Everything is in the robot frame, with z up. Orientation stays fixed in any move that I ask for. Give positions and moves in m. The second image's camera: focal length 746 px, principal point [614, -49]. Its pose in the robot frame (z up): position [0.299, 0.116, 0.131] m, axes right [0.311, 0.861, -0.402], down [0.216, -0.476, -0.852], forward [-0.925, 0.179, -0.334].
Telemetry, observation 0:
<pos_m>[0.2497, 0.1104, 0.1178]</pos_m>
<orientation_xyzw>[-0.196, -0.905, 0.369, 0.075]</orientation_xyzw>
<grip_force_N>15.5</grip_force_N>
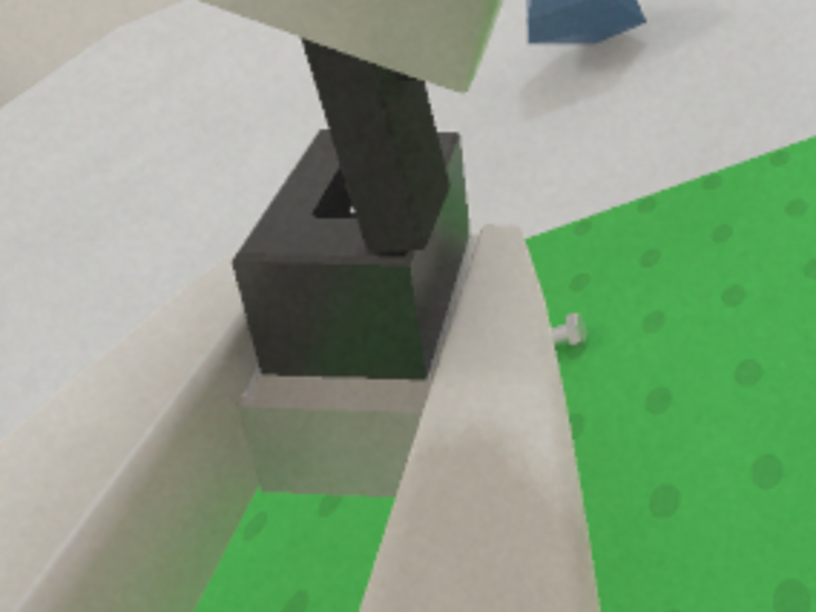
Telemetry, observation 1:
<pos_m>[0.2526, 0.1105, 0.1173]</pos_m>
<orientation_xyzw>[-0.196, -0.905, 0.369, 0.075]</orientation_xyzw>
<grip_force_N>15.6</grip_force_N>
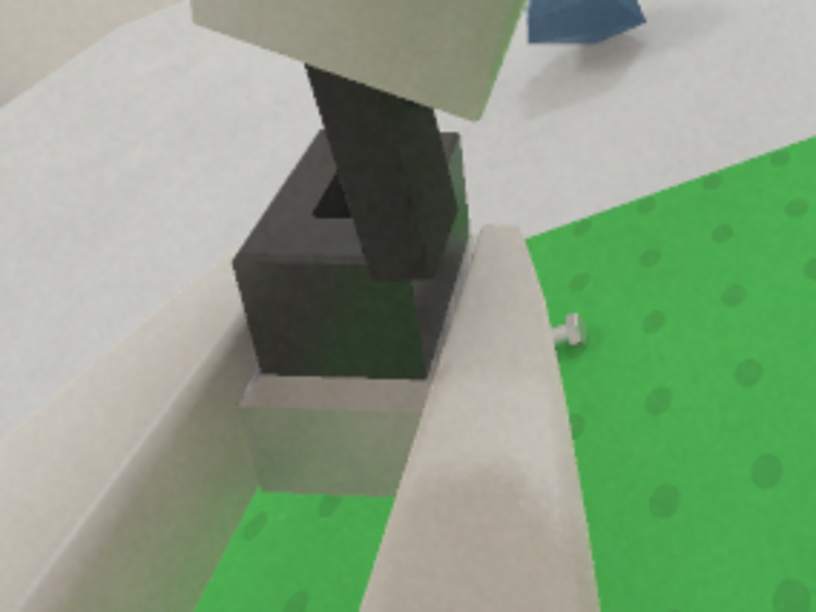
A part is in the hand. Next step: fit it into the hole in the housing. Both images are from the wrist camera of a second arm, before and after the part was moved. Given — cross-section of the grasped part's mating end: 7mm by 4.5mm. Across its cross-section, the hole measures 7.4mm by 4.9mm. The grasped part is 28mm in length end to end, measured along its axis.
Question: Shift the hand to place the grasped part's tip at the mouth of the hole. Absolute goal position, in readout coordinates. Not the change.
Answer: [0.2441, 0.1071, 0.1197]
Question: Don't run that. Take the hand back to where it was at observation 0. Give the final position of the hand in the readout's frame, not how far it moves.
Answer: [0.2497, 0.1104, 0.1178]
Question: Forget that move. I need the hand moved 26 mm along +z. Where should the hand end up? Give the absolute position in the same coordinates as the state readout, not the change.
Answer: [0.2526, 0.1105, 0.1433]
